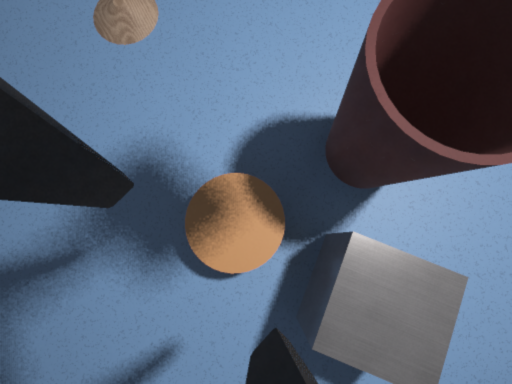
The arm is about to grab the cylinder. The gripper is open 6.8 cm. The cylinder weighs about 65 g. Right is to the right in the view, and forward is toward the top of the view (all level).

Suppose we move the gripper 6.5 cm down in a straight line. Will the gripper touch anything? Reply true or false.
false
